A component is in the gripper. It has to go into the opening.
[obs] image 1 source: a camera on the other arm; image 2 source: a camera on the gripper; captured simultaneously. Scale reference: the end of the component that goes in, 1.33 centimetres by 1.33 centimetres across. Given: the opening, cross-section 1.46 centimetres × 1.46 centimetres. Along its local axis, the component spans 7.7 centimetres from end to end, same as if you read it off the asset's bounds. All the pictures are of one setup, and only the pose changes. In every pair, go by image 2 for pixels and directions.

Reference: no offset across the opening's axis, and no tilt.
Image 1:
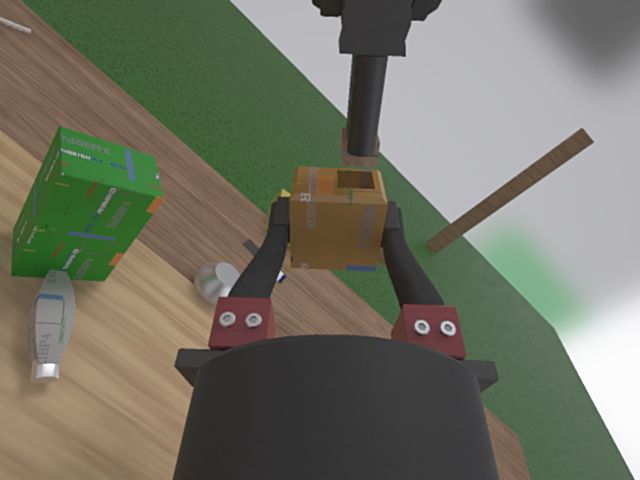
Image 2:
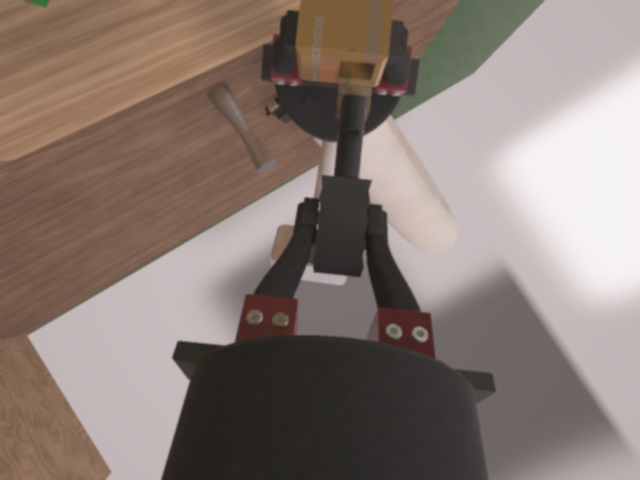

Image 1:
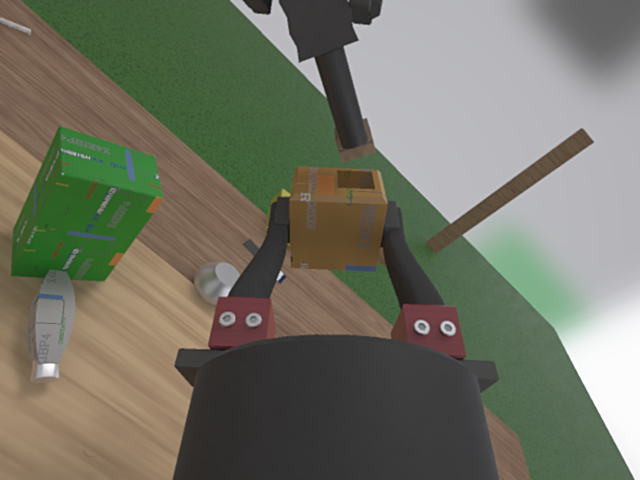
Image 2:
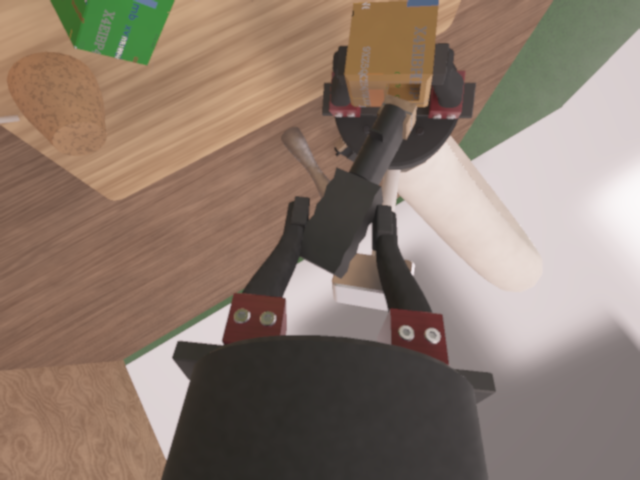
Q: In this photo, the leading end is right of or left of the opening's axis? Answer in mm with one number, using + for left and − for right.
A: -0.1
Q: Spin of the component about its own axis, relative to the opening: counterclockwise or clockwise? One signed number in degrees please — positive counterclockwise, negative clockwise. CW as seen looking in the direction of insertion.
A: +1.1
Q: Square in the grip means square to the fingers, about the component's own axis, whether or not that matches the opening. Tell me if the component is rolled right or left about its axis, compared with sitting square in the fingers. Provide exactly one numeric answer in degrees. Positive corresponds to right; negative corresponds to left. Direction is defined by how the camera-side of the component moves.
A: -13.6
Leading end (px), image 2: (402, 107)

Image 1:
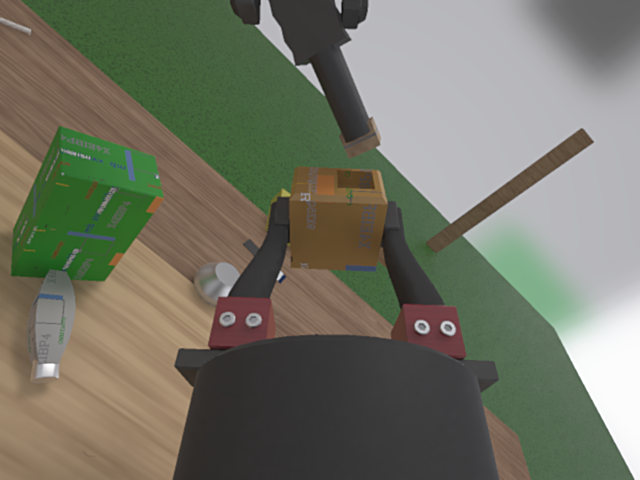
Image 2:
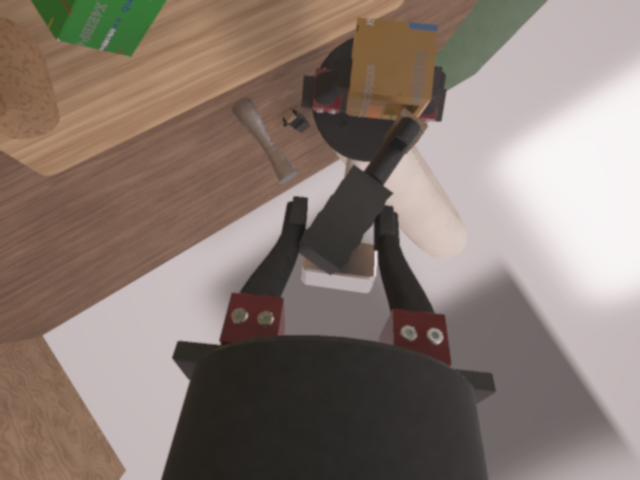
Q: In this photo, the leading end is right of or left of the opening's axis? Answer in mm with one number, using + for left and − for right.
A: -5.3
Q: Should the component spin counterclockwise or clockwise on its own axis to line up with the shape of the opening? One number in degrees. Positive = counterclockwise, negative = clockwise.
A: +6.0
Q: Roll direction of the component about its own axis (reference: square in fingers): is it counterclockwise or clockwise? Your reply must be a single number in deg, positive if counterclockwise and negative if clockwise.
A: -10.2
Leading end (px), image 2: (410, 124)

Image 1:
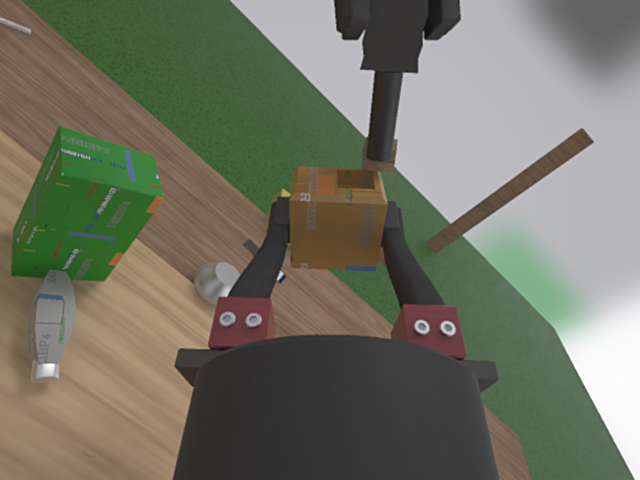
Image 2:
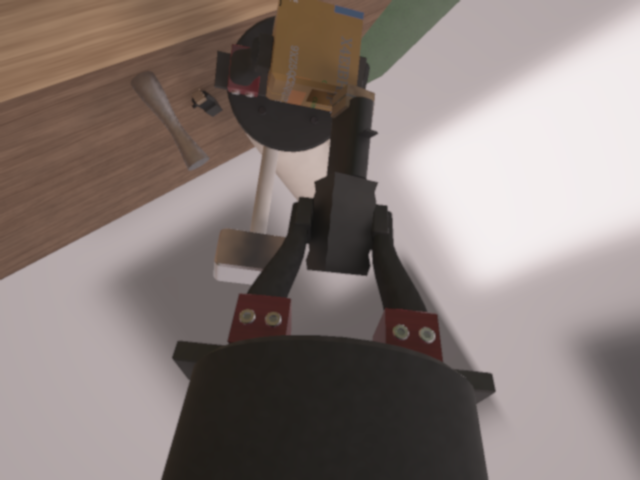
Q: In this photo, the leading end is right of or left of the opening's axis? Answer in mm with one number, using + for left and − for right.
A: -12.9
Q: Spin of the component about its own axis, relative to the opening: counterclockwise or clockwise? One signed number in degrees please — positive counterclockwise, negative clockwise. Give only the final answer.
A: -10.7
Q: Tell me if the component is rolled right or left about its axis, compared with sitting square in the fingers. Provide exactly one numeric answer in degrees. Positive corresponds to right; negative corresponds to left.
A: +24.5
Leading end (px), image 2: (353, 94)

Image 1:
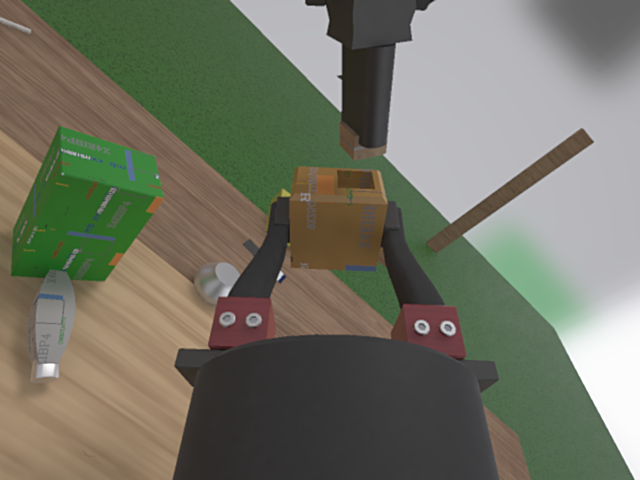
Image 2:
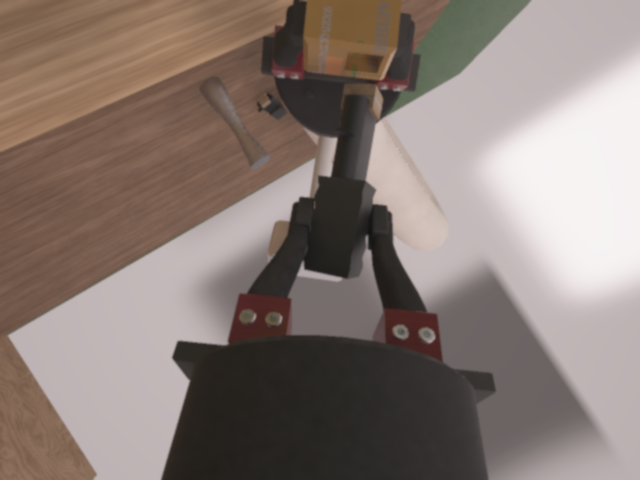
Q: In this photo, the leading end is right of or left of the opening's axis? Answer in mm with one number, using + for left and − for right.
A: -1.6
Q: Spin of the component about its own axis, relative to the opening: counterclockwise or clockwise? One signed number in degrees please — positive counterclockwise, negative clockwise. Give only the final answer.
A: +22.3
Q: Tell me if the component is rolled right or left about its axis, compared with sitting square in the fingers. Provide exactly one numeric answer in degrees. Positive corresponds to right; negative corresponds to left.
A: -20.3
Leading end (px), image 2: (364, 90)

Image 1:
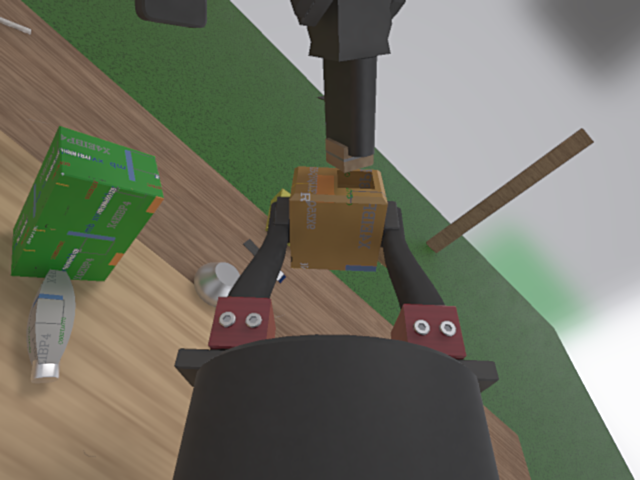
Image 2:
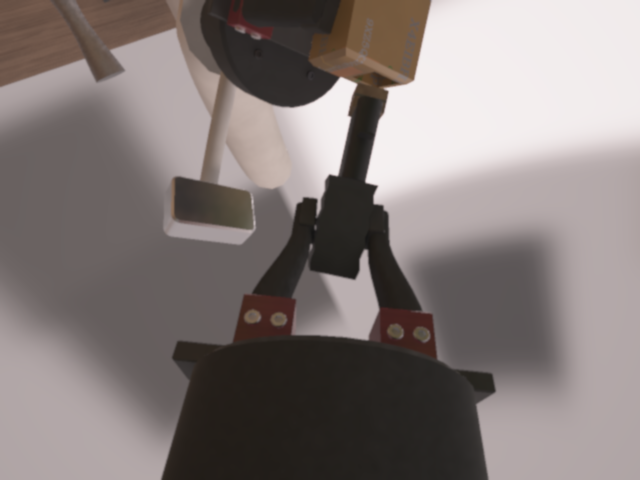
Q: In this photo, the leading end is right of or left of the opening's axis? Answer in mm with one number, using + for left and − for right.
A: +1.4
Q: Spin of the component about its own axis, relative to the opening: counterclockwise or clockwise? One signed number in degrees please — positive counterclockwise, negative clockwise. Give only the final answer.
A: +30.9
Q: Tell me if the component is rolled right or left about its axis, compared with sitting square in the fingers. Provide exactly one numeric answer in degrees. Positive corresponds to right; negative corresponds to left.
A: +4.9
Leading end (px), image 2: (370, 92)
